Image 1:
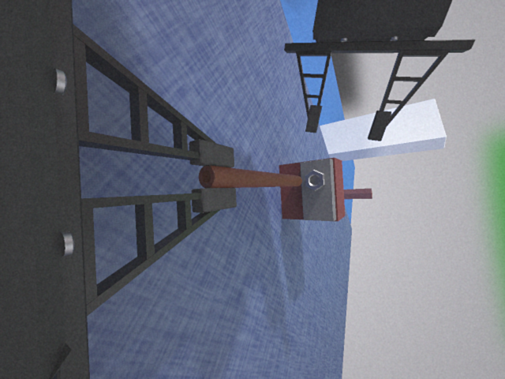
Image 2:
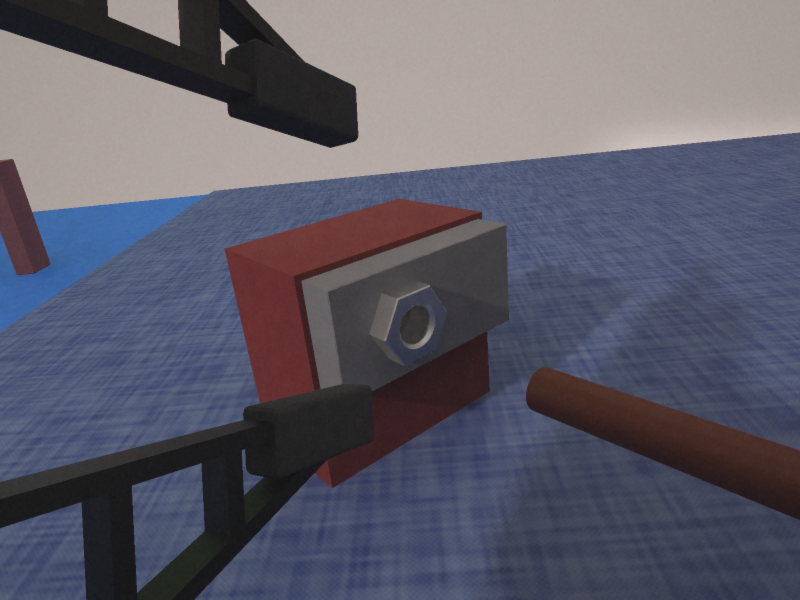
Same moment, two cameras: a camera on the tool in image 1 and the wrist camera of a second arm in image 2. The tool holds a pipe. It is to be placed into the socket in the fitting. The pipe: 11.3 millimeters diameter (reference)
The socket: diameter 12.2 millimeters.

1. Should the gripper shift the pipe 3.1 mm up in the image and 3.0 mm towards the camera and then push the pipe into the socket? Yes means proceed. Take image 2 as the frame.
No. Tilt the pipe's tail end 2.2° down in the image and 2.7° away from the camera, pivoting on its tip. Then make that move, and guide it straight in.
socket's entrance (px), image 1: (314, 180)
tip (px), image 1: (296, 181)
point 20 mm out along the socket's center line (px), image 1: (308, 180)
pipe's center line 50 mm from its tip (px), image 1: (276, 180)
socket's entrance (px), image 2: (417, 326)
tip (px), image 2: (540, 389)
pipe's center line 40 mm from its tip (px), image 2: (710, 451)
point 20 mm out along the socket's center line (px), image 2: (466, 345)
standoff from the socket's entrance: 44.0 mm
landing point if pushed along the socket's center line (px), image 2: (420, 338)
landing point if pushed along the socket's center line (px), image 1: (310, 180)
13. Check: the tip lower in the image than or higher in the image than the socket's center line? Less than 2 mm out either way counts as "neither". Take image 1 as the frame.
neither
